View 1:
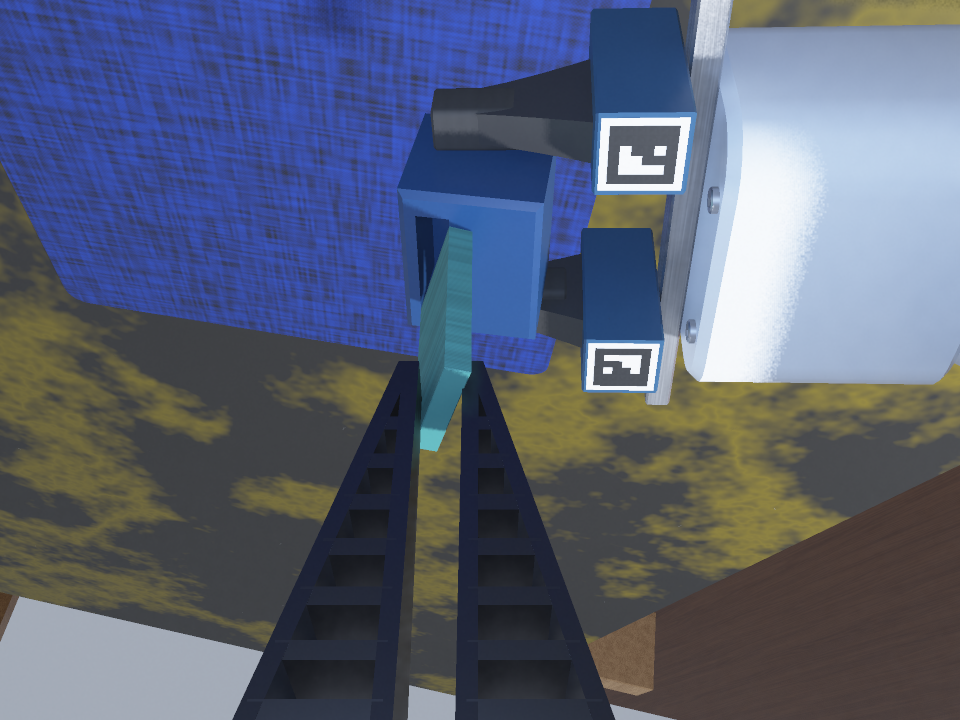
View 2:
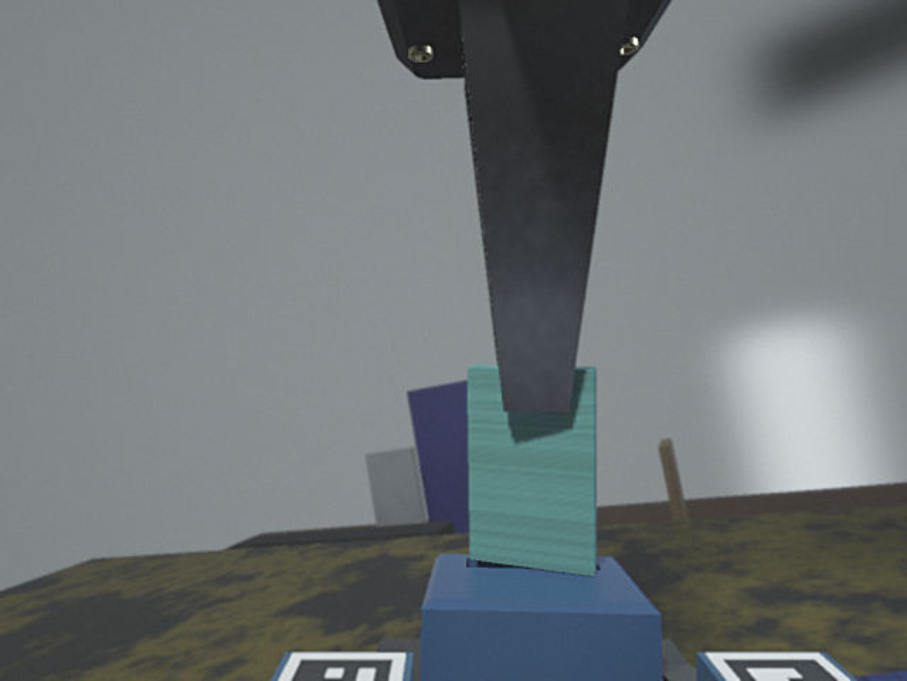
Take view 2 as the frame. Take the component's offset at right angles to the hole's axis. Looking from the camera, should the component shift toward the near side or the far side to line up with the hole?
Far side

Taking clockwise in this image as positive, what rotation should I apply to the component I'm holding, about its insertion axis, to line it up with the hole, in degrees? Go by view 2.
-16°

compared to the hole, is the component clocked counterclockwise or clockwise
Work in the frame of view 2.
clockwise

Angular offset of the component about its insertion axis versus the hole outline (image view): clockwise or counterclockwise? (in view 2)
clockwise

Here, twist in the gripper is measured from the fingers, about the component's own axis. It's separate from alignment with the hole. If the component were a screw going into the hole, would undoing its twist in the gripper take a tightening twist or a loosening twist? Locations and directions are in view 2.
It would take a loosening twist of 16 degrees.

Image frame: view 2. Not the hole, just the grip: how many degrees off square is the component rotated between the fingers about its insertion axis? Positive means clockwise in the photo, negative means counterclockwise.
16°

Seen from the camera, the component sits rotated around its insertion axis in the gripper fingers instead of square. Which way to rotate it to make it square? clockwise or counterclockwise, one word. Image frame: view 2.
counterclockwise

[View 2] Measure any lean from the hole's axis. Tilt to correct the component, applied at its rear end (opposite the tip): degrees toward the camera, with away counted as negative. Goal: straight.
-9°

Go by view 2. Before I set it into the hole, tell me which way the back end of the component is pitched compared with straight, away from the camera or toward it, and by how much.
Toward the camera by 9°
